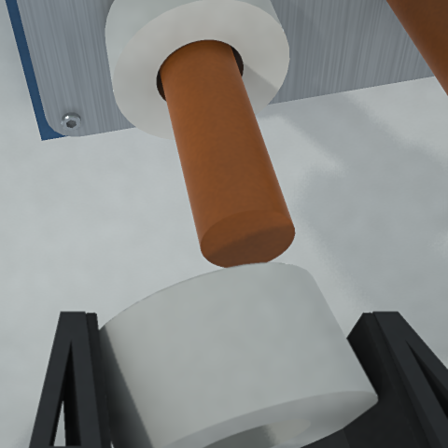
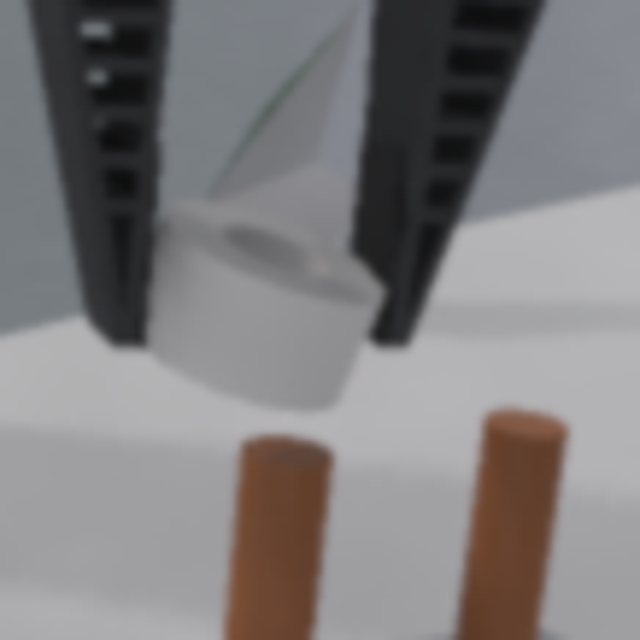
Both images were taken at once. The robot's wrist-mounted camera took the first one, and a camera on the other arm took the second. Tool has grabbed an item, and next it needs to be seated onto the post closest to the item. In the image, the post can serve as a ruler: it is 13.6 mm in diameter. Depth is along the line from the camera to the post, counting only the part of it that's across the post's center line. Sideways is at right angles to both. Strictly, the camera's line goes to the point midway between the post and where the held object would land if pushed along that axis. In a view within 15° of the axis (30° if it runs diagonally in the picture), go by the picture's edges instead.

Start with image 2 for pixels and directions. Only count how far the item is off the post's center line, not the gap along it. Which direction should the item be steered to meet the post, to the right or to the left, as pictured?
It should be steered to the right.

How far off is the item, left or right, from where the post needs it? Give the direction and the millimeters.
8.8 mm left

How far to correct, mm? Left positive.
-8.8 mm

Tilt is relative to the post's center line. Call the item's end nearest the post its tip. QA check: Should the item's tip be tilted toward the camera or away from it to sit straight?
The tip should be tilted 3° toward the camera.

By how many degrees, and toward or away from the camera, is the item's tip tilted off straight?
3 degrees, away from the camera.

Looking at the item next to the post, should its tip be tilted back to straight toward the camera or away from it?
Its tip should be tilted back toward the camera.

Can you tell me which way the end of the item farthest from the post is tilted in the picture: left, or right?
Right

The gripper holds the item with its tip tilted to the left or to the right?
The tip is tilted to the left.

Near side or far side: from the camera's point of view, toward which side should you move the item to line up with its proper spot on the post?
Far side
